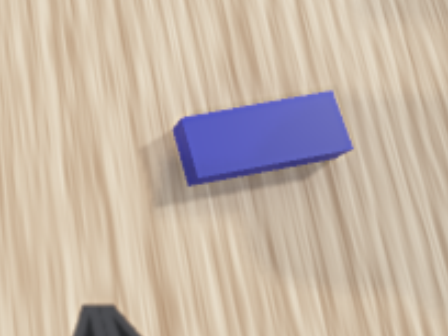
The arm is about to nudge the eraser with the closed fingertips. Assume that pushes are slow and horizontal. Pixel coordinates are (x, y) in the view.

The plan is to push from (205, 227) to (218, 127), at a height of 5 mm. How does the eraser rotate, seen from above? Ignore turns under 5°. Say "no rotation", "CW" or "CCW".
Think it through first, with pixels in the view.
In the view, it goes mostly up.
The center of mass is at (259, 138).
The push's line passes left of the center of mass.
Pushing up, left of the center of mass, turns it clockwise.
Answer: CW
